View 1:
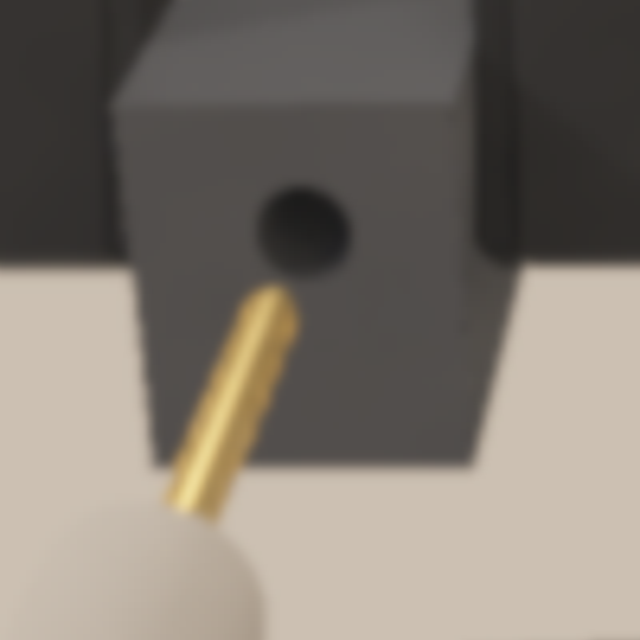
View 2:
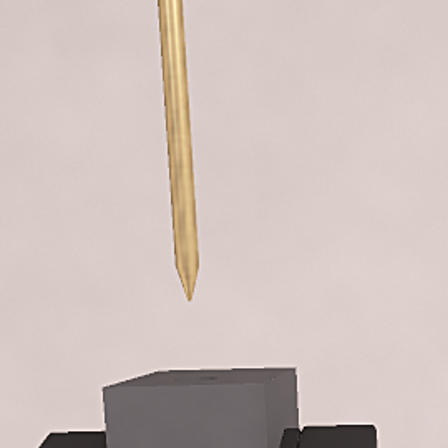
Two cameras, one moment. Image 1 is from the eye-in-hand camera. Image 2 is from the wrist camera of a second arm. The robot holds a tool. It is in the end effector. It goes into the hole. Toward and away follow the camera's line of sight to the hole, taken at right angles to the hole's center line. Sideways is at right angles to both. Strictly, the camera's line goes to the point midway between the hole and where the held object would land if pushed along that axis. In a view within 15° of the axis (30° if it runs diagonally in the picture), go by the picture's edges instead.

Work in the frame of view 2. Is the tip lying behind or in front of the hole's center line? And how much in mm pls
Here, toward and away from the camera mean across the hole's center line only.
0.0 mm
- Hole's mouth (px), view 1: (304, 233)
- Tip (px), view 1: (281, 290)
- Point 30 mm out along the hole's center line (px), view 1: (216, 447)
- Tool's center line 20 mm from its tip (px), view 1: (220, 437)
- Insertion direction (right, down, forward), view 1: [0.01, -0.51, 0.86]
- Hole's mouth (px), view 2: (194, 379)
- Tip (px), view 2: (189, 301)
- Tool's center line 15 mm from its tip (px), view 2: (180, 163)
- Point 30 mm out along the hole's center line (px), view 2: (177, 105)
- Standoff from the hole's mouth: 8.8 mm
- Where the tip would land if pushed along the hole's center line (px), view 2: (194, 379)
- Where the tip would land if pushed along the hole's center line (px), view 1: (304, 233)
